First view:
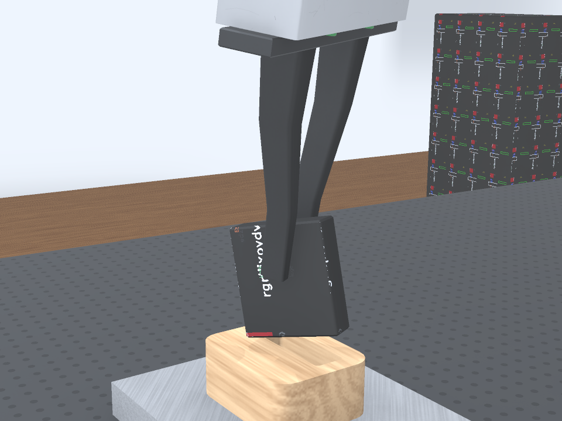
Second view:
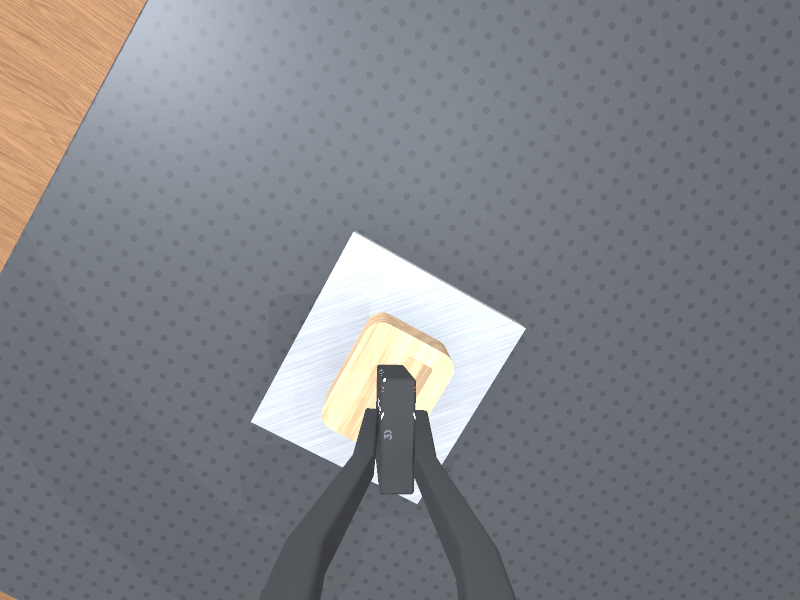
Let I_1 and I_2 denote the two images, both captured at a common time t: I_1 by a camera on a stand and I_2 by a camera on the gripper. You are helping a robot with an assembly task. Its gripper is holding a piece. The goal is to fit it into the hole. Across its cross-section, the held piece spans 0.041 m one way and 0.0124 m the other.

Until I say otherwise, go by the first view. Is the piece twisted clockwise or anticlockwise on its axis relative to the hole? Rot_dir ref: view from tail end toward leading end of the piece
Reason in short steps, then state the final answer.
Across its leading end, its midline runs from (254, 333) to (342, 332)
Matched to the hole, that would run from (270, 327) to (327, 339)
So it's rolled about 27° anticlockwise
Answer: anticlockwise
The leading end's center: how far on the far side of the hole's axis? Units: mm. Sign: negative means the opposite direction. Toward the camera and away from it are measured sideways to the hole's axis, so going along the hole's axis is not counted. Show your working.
The first view: leading end at (297, 333), hole at (298, 345)
The second view: leading end at (389, 409), hole at (399, 400)
Let g be the gap along the axis, d the offset away from the first view's camera, and s the offset to the right in the first view
s ≈ -0.3 mm
In the first view it looks 4.7 mm out along the axis: 0.92 g + 0.39 d = 4.7
In the second view it looks -4.7 mm across the axis (right is positive): 0.94 d + 0.34 s = -4.7
Solving: g = 7.2 mm, d = -4.9 mm
Answer: -4.9
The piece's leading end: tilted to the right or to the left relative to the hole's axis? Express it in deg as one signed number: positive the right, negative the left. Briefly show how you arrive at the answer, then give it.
Leading end at (297, 333)
20 mm back along its center line: (290, 284)
If it were straight, that would be at (298, 285)
The difference has a component of 8.1 px to the left
At about 2.54 px/mm, that's 8.1 / 2.54 = 3.2 mm
Its tail end leans asin(3.2 / 20) = 9° that way, so its leading end points to the right
Answer: +9
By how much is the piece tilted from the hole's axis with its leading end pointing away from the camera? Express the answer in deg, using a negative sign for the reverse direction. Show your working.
If it were straight, the piece would be seen about 68° from end-on
It's seen about 76° from end-on
Its tail end leans 76 - 68 = 8° further from the camera, so its leading end points nearer to the camera
Answer: -8
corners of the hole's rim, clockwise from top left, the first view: (256, 332), (281, 326), (343, 358), (316, 366)
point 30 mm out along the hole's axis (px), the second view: (401, 428)
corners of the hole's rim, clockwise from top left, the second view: (408, 355), (433, 369), (389, 442), (365, 430)
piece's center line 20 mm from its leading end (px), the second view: (392, 420)
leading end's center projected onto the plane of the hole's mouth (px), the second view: (389, 403)
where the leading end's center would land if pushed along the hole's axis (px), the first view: (297, 349)
